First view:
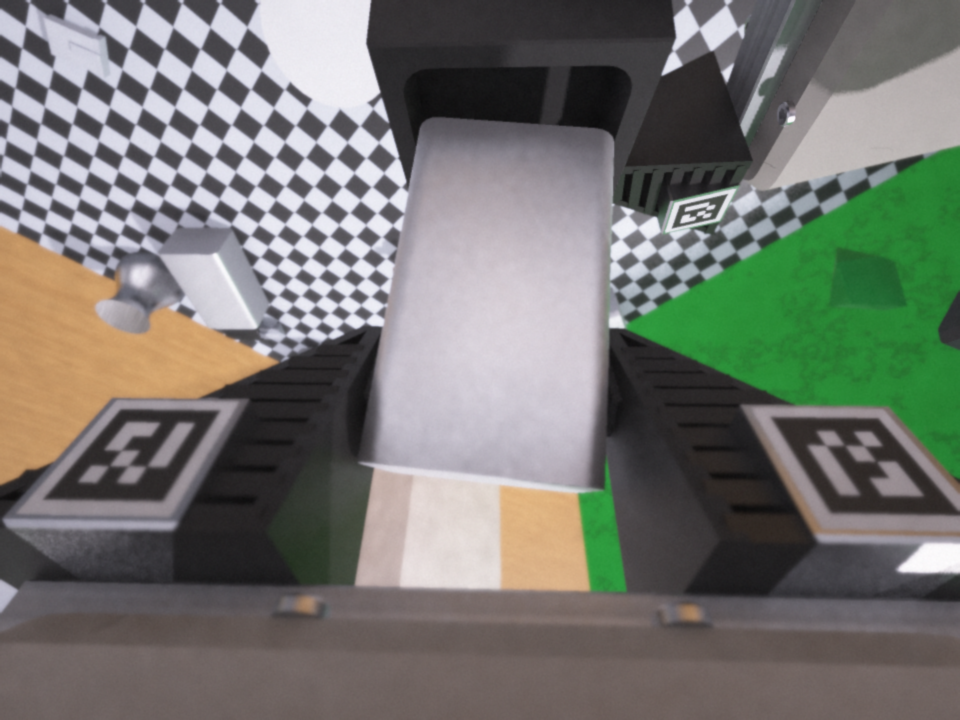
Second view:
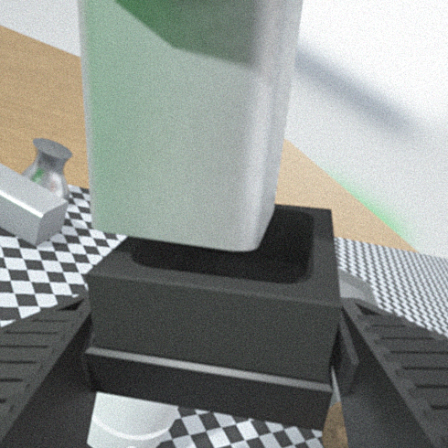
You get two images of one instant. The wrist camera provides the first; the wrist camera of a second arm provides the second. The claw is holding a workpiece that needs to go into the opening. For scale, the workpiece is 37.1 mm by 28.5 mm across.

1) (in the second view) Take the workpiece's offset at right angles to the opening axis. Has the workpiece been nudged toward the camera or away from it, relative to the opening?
Away from it

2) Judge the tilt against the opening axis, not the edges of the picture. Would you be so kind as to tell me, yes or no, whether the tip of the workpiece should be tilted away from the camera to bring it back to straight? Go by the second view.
Yes

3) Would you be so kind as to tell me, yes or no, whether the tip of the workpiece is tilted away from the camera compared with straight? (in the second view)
No

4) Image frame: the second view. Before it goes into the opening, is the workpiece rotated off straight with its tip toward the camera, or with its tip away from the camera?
It's rotated with its tip toward the camera.

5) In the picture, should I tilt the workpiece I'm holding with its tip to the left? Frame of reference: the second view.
No

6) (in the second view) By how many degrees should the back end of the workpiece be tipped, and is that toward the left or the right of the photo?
3°, toward the left.

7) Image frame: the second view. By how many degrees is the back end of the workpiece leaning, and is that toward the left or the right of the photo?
3°, toward the right.

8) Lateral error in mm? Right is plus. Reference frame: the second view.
-7.8 mm
